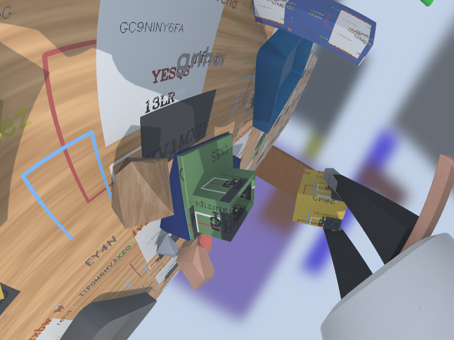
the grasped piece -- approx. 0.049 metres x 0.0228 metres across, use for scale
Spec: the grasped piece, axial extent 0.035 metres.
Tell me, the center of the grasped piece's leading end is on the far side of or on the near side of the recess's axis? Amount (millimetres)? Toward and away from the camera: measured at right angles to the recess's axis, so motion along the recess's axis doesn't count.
Unclear from this view: somewhere between 10.0 mm to the near side and 3.0 mm to the far side. A closer look or another angle would help.

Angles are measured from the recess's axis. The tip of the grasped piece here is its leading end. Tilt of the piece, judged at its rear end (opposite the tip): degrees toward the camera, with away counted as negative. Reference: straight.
3°

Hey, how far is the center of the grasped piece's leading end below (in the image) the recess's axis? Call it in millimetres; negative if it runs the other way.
-16.8

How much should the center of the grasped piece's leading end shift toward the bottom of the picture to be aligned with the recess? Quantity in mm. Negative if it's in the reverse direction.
16.8

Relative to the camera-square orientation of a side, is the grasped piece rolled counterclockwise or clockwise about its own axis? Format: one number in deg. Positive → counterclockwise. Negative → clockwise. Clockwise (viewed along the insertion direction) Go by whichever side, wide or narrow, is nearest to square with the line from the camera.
27

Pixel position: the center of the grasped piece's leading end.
(299, 191)

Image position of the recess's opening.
(244, 203)

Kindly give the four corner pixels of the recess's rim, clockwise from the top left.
(253, 179), (252, 201), (234, 230), (233, 206)

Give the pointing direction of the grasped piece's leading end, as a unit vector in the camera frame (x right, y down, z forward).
[-0.88, -0.16, 0.44]

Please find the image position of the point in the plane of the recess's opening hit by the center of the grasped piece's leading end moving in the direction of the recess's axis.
(246, 183)

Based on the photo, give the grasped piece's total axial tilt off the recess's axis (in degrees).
4 degrees
